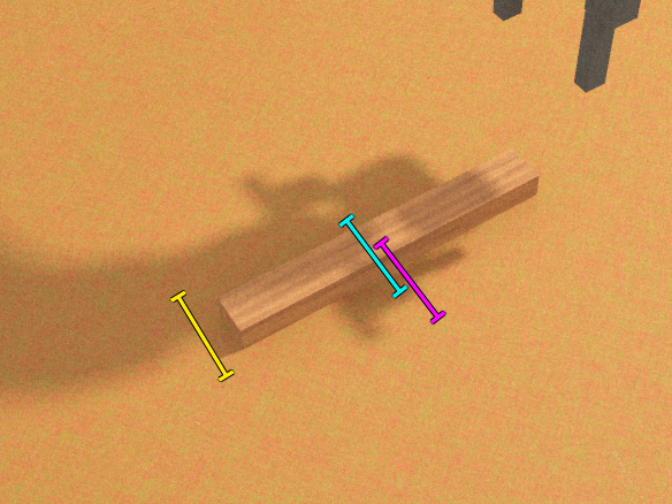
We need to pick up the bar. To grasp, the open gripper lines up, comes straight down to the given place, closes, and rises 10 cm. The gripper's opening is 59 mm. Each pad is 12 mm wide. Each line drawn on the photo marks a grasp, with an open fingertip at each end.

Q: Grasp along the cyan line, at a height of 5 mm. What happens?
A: It's held firmly, and lifts cleanly.
